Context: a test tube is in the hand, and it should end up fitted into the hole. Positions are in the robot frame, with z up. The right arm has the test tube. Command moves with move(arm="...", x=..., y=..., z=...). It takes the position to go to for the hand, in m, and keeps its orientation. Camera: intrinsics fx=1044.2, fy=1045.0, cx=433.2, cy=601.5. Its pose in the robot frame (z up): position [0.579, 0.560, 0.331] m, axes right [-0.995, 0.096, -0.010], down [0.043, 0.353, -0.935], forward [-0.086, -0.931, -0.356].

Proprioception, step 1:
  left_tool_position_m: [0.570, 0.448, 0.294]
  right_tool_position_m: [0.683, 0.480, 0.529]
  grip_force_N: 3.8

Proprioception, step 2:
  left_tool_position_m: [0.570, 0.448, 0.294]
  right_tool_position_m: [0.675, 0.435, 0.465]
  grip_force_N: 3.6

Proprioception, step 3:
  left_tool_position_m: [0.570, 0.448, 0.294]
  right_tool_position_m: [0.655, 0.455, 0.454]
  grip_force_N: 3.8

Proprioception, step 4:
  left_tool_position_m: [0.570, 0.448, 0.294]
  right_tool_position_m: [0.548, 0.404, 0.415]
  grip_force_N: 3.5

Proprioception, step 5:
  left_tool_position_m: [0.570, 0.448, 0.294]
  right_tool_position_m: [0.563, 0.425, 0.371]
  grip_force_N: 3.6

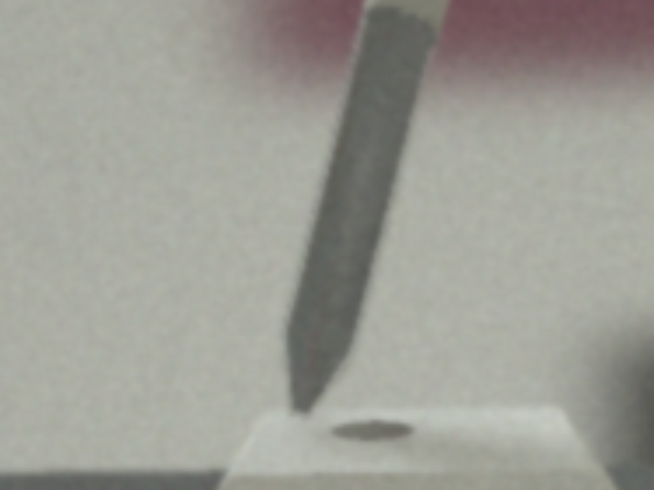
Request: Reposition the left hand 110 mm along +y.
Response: move(arm="left", x=0.570, y=0.558, z=0.294)
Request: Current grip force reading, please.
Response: 3.6 N
